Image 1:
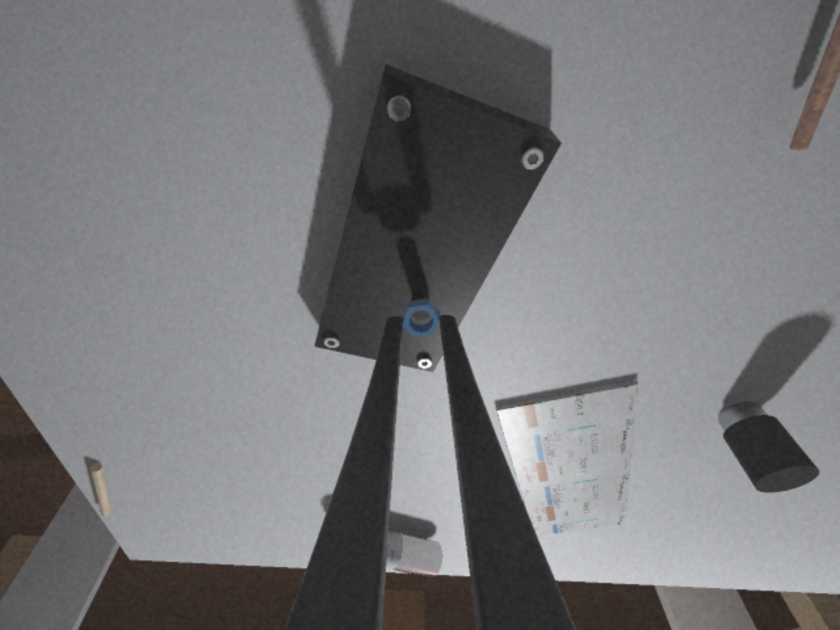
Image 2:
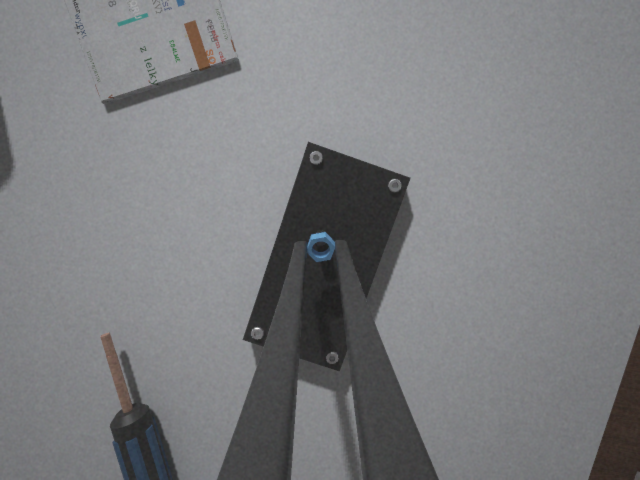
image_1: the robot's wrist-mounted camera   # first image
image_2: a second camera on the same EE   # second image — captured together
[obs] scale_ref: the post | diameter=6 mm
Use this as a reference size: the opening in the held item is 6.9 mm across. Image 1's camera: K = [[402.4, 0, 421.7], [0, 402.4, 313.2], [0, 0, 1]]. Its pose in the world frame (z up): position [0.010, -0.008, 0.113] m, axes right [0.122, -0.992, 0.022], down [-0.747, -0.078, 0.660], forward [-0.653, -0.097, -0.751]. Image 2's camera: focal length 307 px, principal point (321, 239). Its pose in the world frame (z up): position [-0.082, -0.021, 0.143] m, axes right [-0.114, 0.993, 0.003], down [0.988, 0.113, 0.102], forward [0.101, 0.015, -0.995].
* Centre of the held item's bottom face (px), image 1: (420, 314)
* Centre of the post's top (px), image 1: (420, 313)
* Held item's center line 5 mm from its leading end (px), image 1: (421, 321)
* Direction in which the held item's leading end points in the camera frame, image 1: [-0.01, -0.40, 0.92]
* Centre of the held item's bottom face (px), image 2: (320, 244)
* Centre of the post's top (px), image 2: (320, 238)
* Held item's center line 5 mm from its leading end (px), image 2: (320, 249)
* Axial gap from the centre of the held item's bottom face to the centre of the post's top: 2.5 mm
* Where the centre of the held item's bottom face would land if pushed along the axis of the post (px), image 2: (320, 243)
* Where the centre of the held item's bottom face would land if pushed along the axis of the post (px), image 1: (420, 308)
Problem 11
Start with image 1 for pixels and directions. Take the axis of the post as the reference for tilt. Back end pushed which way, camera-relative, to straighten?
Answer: Away from the camera.
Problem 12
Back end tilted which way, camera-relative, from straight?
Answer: Toward the camera.
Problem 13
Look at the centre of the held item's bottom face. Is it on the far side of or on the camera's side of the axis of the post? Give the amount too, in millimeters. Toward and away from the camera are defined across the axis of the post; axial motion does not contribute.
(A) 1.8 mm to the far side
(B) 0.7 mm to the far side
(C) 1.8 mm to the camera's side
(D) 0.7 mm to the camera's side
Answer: C
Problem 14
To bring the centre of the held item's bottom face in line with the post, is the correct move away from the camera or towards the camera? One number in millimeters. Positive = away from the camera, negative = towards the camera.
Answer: 1.8
